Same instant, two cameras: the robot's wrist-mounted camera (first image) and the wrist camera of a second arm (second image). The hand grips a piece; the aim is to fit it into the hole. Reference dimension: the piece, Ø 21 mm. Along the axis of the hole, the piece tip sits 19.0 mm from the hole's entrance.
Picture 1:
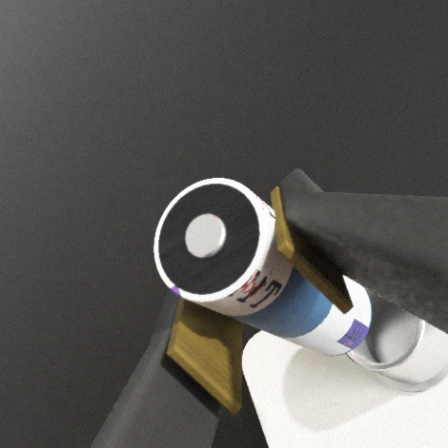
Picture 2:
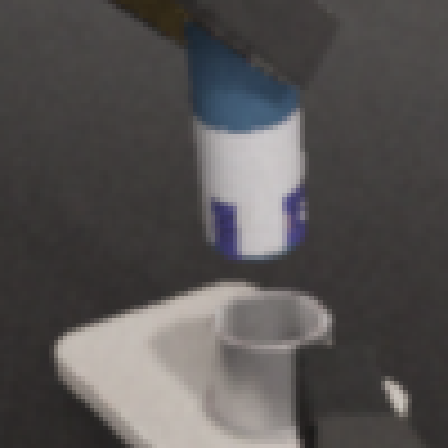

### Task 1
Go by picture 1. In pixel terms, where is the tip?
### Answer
(331, 312)

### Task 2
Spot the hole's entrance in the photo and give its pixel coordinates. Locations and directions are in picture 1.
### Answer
(377, 320)

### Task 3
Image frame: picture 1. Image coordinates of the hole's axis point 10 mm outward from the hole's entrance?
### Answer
(361, 311)

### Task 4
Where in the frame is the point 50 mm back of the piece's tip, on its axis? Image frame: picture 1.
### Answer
(254, 265)

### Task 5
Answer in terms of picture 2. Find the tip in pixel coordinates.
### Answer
(255, 230)

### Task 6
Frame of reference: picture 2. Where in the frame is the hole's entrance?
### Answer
(268, 317)

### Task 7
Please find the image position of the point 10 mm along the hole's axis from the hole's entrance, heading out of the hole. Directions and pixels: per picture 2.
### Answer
(268, 276)

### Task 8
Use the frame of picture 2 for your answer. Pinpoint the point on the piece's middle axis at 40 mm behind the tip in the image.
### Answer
(242, 63)

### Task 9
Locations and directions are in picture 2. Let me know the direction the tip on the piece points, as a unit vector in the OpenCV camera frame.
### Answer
[0.07, 0.74, 0.67]

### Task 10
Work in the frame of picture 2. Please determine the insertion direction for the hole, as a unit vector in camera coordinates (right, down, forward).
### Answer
[0.03, 0.86, 0.52]

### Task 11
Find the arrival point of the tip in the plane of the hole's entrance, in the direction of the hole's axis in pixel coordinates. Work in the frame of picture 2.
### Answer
(257, 309)

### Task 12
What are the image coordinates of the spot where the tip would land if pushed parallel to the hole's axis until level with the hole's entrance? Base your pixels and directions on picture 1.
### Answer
(363, 328)

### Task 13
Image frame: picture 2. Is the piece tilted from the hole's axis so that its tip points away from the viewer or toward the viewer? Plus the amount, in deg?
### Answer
Away, 11 deg

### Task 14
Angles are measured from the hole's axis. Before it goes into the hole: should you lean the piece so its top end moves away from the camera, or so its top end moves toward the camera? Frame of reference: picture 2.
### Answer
away

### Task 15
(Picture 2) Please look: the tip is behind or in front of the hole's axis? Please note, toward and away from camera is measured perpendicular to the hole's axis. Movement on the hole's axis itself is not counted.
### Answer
Behind

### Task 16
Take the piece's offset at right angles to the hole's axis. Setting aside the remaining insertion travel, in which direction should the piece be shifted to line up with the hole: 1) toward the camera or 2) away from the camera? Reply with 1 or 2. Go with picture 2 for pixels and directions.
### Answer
1

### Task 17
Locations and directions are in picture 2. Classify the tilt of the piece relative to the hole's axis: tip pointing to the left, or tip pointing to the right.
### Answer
Right
